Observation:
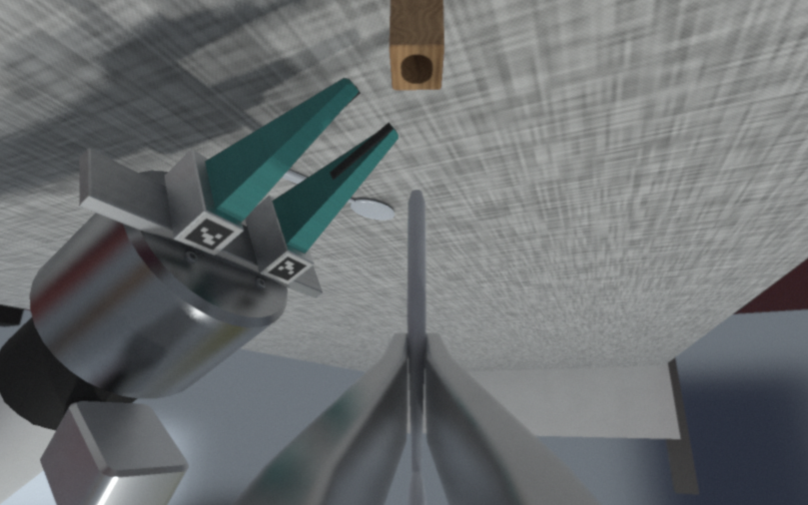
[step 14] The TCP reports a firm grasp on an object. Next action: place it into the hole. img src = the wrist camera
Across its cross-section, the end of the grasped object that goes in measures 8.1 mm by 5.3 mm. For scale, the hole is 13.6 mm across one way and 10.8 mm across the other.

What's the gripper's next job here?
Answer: It's lined up and straight, so push it straight in.

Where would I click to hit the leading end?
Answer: [416, 193]

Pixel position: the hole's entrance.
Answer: [416, 69]

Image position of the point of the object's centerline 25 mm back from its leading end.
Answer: [416, 271]

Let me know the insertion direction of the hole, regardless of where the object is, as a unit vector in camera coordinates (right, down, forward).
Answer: [0.01, -0.95, 0.30]

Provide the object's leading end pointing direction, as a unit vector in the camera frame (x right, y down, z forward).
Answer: [0.01, -0.95, 0.30]

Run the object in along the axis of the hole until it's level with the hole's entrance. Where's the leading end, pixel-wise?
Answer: [416, 69]

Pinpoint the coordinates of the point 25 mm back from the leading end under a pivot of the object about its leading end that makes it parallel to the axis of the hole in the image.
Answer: [416, 271]

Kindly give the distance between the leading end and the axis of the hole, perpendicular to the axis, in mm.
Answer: 0.0 mm
